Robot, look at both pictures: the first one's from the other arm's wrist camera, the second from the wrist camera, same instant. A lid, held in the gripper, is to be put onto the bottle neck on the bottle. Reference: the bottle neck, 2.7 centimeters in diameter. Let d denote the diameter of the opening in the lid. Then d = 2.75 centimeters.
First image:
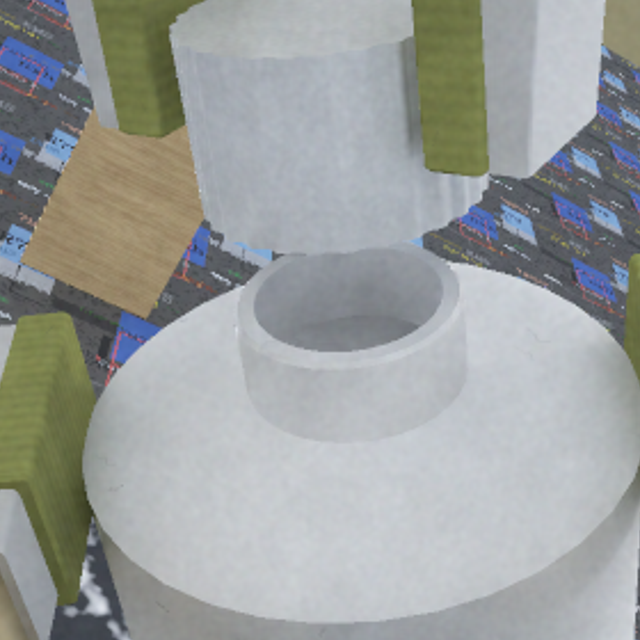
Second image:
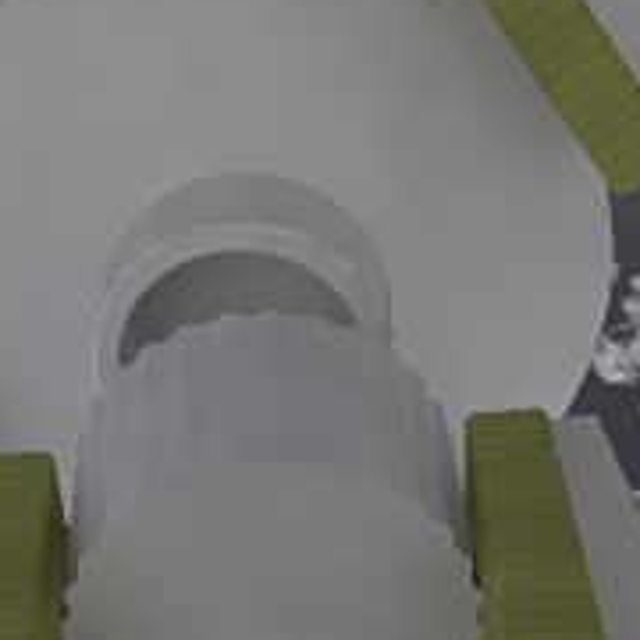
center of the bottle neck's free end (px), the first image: (347, 295)
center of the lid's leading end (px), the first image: (345, 189)
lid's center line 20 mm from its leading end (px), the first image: (323, 14)
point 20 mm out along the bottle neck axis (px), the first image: (329, 138)
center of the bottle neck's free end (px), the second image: (241, 363)
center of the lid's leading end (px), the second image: (264, 474)
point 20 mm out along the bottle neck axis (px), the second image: (231, 483)
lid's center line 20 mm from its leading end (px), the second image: (272, 626)
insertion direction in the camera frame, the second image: [0.04, -0.57, 0.82]
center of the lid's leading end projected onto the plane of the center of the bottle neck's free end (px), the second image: (268, 410)
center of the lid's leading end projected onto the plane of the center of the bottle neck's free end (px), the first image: (354, 270)
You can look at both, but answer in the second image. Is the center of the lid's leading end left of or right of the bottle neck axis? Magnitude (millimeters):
right, 2.7 mm
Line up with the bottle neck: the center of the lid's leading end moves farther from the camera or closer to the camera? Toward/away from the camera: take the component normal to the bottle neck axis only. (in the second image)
closer
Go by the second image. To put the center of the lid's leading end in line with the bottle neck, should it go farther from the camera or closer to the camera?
closer
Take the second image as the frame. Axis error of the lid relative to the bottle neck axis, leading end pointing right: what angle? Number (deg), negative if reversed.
-3.8
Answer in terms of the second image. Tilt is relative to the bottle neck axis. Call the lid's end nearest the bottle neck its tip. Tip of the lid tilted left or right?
Left
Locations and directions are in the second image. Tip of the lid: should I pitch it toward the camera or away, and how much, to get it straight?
Away, 3.5°
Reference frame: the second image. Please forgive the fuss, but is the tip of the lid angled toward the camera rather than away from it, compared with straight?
Yes
